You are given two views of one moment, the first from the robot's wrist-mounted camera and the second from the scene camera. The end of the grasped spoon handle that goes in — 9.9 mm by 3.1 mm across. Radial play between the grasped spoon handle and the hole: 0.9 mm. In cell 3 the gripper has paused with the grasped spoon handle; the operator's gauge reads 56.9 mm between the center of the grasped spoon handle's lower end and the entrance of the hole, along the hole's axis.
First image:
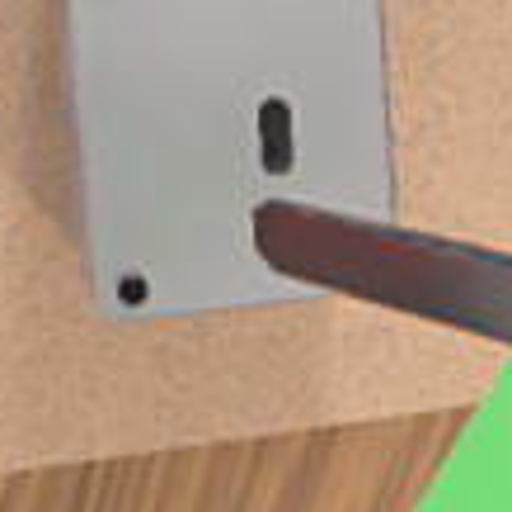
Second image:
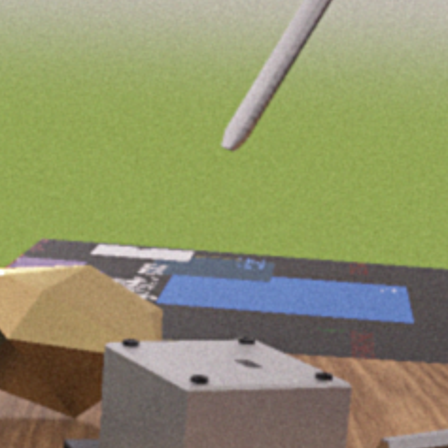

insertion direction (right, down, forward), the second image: [-0.06, 0.96, 0.27]
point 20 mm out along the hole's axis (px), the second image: [254, 290]
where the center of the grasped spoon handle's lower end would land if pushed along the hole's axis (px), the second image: [211, 364]
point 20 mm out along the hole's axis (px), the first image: [298, 161]
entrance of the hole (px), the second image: [248, 363]
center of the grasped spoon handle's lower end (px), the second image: [227, 149]
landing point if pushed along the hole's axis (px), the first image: [201, 146]
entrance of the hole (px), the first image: [275, 137]
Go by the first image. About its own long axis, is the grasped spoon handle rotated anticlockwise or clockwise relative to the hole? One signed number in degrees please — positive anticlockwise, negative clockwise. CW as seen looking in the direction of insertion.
0.7
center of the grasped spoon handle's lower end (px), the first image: [259, 229]
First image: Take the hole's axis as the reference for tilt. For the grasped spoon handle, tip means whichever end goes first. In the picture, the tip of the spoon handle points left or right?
left
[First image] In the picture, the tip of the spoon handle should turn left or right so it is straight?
right
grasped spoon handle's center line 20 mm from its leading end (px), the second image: [268, 81]
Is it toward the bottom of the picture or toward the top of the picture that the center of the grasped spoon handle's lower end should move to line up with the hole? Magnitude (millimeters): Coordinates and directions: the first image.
0 mm
